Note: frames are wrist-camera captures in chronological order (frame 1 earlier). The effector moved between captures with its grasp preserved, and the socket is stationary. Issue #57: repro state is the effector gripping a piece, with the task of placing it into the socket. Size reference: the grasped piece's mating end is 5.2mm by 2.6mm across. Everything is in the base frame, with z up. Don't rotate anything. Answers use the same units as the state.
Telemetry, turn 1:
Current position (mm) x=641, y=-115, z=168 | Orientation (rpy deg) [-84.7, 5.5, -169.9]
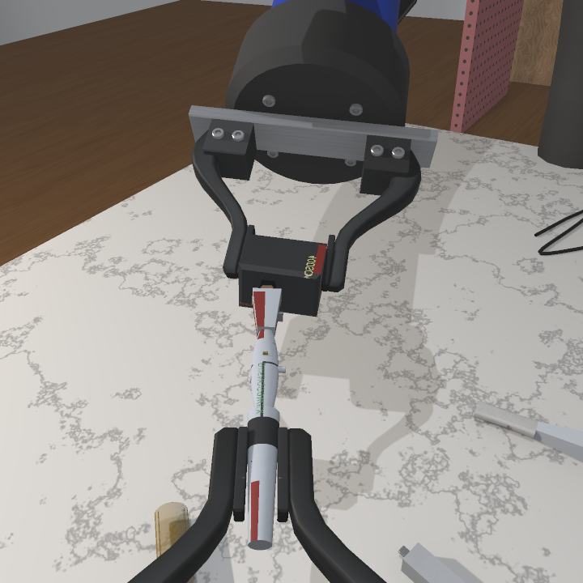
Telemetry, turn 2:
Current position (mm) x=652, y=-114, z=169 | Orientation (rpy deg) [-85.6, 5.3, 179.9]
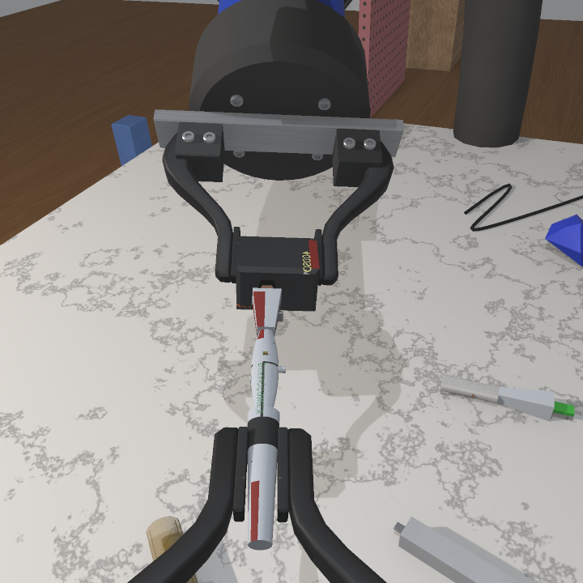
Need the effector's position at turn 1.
x=641, y=-115, z=168
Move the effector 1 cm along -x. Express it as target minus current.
x=-10, y=0, z=0
